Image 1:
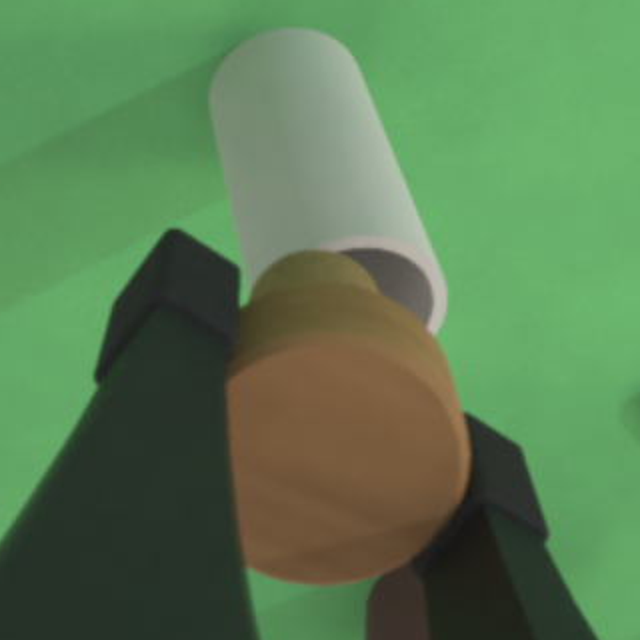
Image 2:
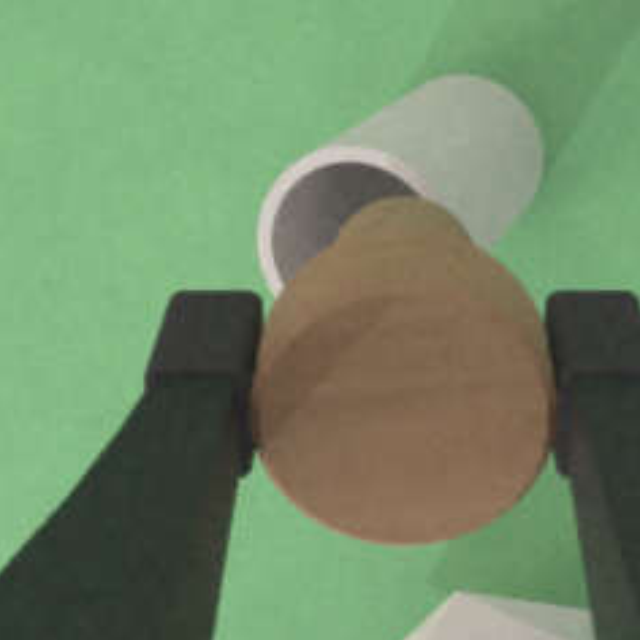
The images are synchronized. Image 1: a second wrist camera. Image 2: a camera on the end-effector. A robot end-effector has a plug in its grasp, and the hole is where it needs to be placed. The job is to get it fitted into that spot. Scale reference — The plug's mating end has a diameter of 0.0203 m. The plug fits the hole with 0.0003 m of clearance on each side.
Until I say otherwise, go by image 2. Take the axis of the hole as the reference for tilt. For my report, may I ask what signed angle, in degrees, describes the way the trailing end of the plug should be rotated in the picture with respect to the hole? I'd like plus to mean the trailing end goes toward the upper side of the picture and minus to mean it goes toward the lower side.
+8°

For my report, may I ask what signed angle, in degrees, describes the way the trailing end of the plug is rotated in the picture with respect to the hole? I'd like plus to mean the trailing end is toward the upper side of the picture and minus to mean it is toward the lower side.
-8°

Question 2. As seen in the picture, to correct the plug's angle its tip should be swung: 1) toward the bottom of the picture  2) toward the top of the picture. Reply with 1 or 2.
1

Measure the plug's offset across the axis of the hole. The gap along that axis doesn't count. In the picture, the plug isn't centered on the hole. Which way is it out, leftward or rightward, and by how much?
Rightward, 7.0 mm

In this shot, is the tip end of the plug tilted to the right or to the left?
It's tilted to the left.
